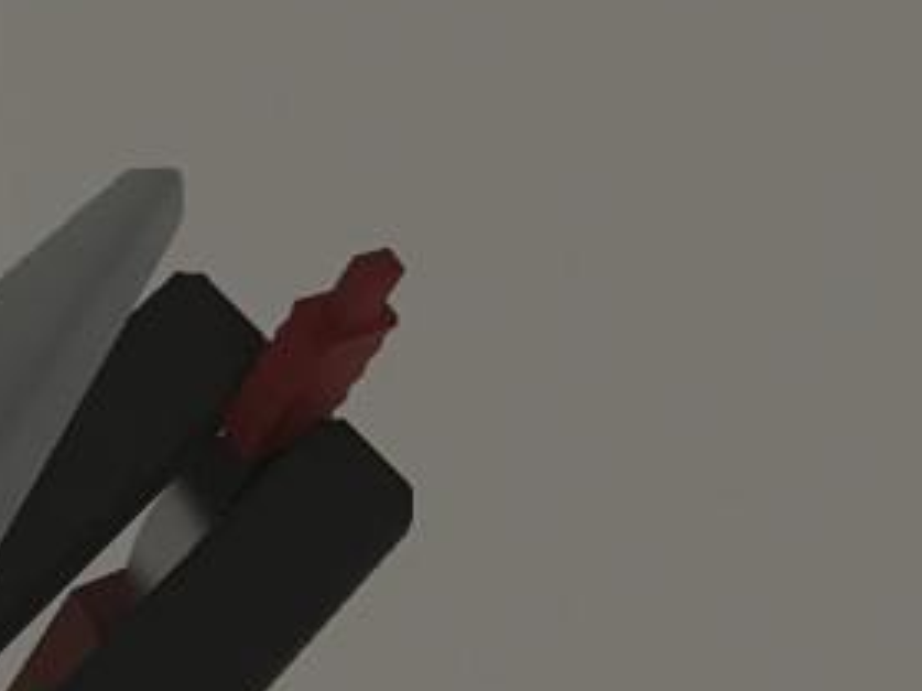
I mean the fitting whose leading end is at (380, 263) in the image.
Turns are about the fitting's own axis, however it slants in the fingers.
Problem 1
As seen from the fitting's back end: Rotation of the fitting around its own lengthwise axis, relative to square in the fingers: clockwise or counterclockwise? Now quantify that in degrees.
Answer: Counterclockwise, 14°
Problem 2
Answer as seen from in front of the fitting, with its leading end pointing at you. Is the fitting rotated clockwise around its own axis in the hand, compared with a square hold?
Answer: Yes
